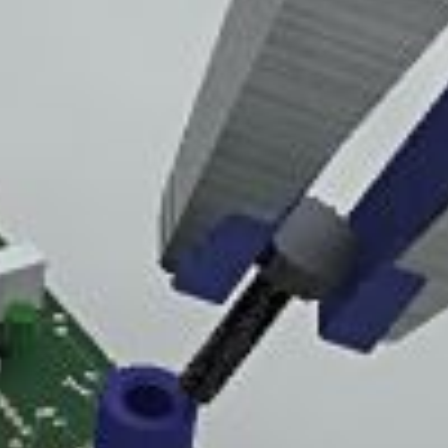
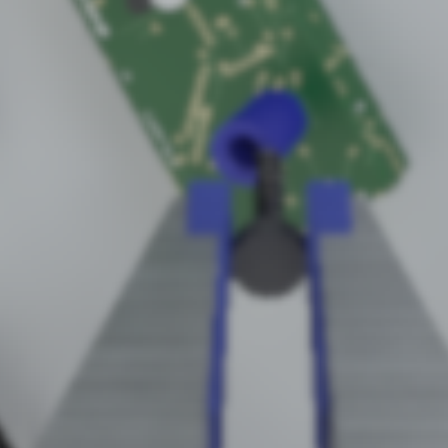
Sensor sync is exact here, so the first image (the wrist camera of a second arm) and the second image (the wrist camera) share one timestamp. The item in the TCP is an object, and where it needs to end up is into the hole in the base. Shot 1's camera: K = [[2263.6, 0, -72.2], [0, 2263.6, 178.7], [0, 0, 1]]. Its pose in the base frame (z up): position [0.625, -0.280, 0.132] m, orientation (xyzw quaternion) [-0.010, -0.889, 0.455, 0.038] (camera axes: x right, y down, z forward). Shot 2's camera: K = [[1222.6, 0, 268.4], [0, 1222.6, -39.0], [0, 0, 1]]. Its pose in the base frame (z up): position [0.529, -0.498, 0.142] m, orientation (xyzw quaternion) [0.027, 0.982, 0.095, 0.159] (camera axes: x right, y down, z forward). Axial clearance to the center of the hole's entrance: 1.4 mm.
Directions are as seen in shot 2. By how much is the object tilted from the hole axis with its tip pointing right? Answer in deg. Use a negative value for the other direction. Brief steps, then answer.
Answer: Tip at (269, 160)
20 mm back along its center line: (269, 247)
If it were straight, that would be at (218, 217)
The difference has a component of 47.6 px right
At about 7.86 px/mm, that's 47.6 / 7.86 = 6.1 mm
Its rear end leans asin(6.1 / 20) = 18° that way, so its tip points left
=> -18

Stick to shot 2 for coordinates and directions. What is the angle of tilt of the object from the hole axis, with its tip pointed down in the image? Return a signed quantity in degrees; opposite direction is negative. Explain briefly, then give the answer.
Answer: Tip at (269, 160)
20 mm back along its center line: (269, 247)
If it were straight, that would be at (218, 217)
The difference has a component of 27.9 px down in the image
At about 7.69 px/mm, that's 27.9 / 7.69 = 3.6 mm
Its rear end leans asin(3.6 / 20) = 10° that way, so its tip points up in the image
=> -10

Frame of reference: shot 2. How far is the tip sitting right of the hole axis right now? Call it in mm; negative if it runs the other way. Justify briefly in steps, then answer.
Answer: Tip at (269, 160), hole at (243, 153)
Gap along the axis ≈ 1.4 mm
Pushed straight in, it lands at (272, 156)
Its miss has a component of 29.3 px right
Scale that way ≈ 6.91 px/mm
Offset = 29.3 / 6.91 = 4.2 mm
=> 4.2
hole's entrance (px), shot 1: (149, 397)
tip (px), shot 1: (195, 389)
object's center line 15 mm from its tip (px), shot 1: (267, 294)
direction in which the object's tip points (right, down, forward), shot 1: [-0.35, 0.63, 0.69]
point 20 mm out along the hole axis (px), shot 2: (190, 208)
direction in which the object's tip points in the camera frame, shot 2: [0.00, -0.38, 0.93]
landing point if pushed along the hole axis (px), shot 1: (193, 400)
